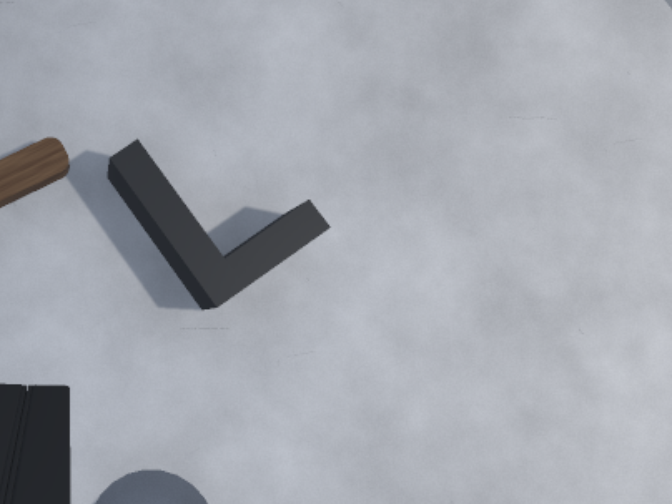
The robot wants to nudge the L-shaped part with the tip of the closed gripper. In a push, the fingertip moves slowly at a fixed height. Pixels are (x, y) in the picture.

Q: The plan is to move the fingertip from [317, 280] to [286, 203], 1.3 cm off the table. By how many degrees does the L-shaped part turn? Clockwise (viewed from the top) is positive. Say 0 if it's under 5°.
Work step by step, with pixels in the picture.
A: In the picture, it goes mostly up.
The center of mass is at [205, 235].
The push's line passes right of the center of mass.
Pushing up, right of the center of mass, turns it counterclockwise.
Answer: -30
